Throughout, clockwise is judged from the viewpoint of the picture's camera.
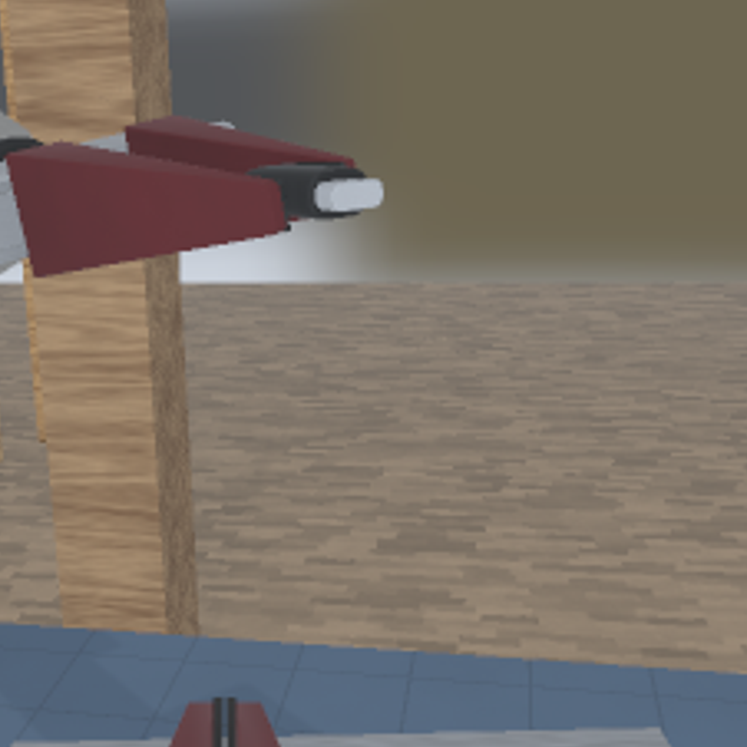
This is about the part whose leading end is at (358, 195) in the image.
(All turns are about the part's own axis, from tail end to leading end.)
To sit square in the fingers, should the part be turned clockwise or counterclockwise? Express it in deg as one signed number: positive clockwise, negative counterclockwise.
-7.4
